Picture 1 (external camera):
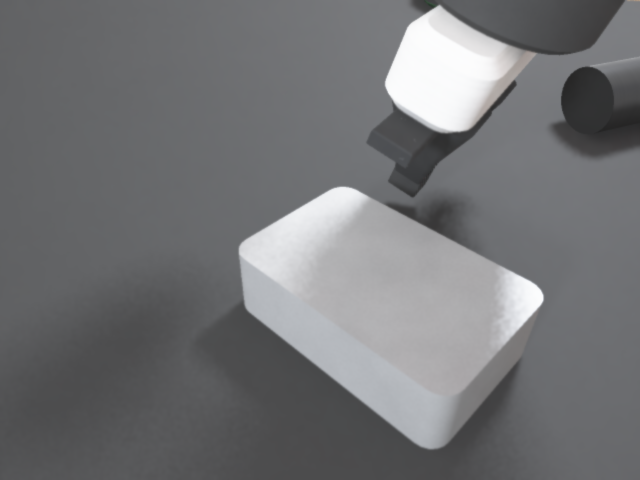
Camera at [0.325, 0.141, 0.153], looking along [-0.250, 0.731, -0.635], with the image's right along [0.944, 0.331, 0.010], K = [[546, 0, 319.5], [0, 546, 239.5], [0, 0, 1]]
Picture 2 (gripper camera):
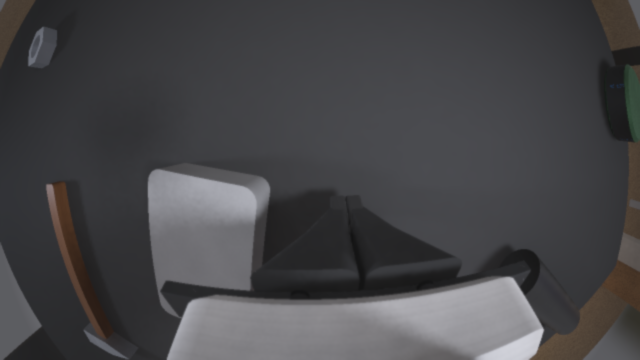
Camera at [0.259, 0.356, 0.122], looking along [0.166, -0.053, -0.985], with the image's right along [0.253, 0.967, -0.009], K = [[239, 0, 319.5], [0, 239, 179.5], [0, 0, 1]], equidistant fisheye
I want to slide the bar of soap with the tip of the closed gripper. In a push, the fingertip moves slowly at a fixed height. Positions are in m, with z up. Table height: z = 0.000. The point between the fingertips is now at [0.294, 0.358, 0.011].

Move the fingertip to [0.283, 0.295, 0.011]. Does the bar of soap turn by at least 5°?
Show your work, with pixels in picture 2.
The push goes from [344, 207] to [220, 215].
In picture 2, it goes mostly left.
The center of mass is at [207, 253].
The push's line passes above the center of mass.
Pushing left, above the center of mass, turns it counterclockwise.
Answer: Yes.

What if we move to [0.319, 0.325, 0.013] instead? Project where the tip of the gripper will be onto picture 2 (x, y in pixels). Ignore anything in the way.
[293, 269]
